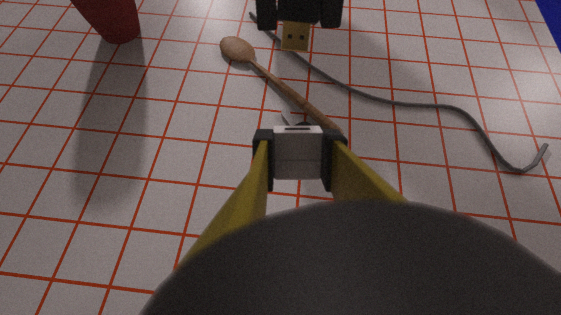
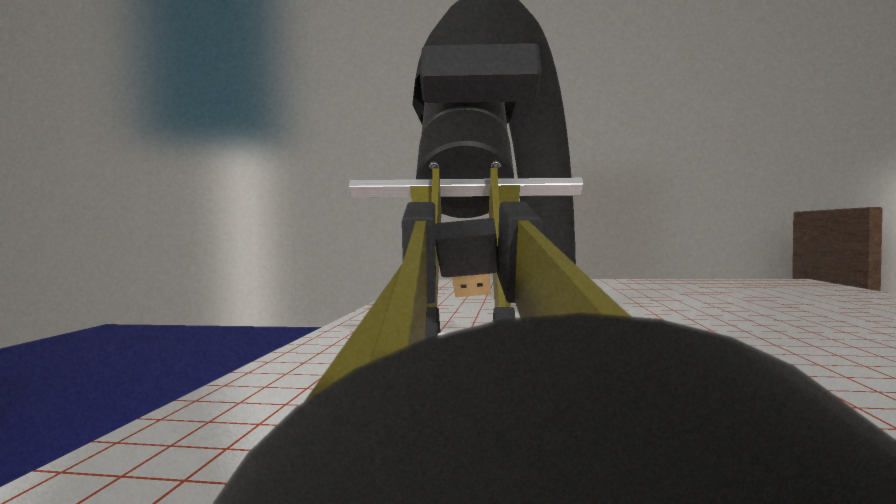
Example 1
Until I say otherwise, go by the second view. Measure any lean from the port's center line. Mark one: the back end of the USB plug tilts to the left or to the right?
left
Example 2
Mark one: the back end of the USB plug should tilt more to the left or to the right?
right
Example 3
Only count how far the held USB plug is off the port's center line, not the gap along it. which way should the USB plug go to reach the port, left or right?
left
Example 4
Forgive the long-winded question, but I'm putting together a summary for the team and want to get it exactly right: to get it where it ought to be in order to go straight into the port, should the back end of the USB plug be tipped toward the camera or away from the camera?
Away
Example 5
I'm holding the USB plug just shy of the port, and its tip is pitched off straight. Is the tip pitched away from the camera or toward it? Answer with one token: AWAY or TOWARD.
AWAY
